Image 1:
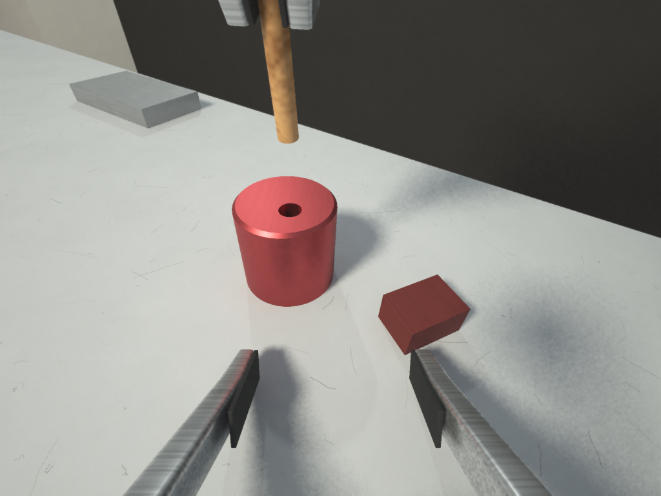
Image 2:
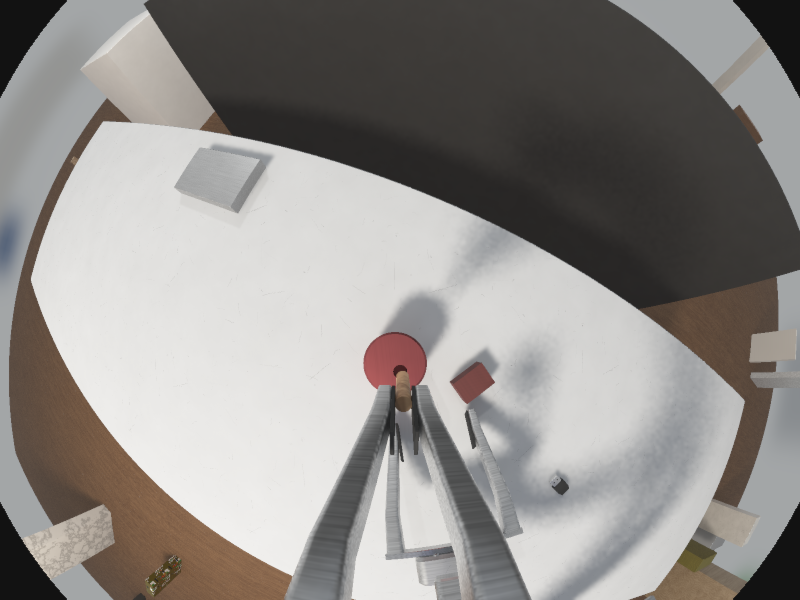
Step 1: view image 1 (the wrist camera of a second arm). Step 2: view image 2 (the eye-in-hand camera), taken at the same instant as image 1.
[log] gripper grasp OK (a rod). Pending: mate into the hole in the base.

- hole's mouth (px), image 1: (290, 209)
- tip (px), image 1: (288, 137)
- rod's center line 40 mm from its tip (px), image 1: (274, 18)
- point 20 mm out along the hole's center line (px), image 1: (287, 172)
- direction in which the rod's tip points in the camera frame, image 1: [0.00, 0.63, 0.78]
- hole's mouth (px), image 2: (400, 371)
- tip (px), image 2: (402, 376)
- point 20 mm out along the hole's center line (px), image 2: (400, 374)
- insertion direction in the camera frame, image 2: [-0.01, 0.15, 0.99]
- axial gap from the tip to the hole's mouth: 36 mm
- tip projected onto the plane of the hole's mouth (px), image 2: (401, 371)
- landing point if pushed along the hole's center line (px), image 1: (292, 210)
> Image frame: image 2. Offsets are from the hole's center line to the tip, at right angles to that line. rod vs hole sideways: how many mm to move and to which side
1 mm, left
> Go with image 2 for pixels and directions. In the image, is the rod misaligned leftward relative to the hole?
No
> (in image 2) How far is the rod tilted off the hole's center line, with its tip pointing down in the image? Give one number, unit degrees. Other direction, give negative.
-8
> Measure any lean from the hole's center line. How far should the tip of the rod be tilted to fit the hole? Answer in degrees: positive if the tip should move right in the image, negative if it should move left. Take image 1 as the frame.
-3°
